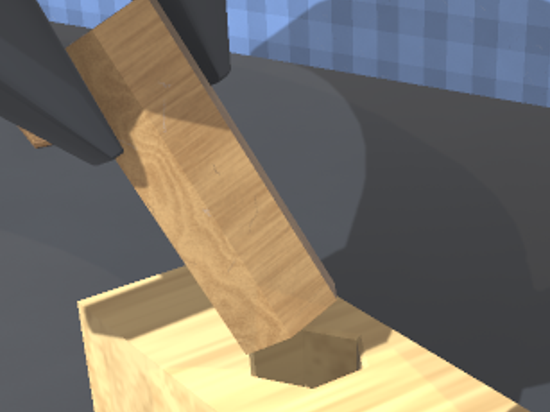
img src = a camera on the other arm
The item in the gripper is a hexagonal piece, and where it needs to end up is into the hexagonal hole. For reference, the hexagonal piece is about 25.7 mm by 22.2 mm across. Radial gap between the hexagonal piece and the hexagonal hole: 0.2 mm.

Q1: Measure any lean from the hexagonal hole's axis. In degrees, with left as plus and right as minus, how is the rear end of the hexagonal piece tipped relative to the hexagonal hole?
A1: +29°

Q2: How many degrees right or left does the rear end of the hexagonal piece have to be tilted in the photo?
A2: 29° right.

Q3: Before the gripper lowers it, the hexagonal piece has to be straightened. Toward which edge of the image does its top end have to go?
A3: Right

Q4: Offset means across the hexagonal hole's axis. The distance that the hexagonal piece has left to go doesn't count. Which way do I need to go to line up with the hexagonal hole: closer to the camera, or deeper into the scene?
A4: Closer to the camera.

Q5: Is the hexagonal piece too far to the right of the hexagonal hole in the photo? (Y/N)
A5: N

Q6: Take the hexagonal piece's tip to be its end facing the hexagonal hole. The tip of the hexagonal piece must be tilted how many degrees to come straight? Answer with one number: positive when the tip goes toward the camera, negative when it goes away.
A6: -11°
